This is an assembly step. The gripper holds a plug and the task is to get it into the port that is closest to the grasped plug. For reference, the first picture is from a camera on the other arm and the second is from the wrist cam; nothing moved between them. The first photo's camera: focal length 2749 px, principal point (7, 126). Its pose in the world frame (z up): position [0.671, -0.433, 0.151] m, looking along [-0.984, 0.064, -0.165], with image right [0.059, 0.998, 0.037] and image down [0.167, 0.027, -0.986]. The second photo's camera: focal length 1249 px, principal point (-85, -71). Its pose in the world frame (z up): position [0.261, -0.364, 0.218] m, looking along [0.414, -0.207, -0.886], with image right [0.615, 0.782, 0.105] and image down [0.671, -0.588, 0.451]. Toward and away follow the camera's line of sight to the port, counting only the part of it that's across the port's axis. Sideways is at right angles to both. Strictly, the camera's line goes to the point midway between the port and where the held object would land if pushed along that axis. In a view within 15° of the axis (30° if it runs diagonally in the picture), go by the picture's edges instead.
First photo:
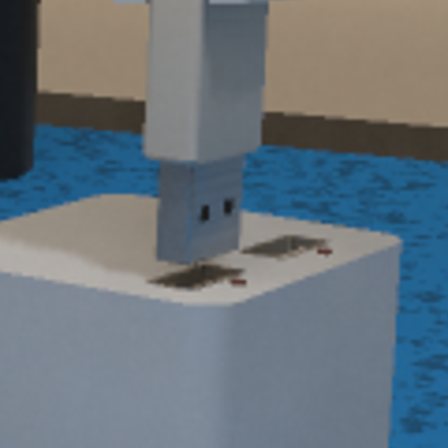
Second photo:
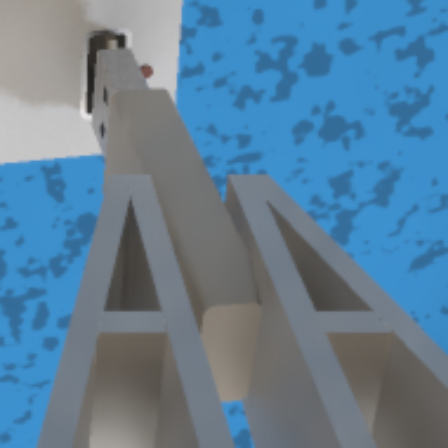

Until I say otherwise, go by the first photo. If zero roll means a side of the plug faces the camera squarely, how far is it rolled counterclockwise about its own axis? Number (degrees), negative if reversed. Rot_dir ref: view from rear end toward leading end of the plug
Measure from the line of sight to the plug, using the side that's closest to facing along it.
-30
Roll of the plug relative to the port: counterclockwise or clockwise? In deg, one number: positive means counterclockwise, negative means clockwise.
-2
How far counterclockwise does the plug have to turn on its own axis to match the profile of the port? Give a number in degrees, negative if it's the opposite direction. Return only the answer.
2
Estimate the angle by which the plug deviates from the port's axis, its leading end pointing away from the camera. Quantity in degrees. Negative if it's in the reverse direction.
0
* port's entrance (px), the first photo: (197, 277)
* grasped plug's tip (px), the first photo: (197, 255)
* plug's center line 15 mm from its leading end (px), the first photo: (203, 128)
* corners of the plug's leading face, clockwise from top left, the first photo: (154, 260), (207, 244), (240, 250), (187, 266)
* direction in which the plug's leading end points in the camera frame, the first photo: [-0.04, 0.99, 0.16]
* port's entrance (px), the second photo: (105, 74)
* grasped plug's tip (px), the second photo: (110, 86)
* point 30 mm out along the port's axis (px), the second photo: (170, 223)
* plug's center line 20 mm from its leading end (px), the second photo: (151, 182)
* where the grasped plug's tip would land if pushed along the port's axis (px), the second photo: (105, 75)
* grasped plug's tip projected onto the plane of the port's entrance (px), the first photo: (196, 277)
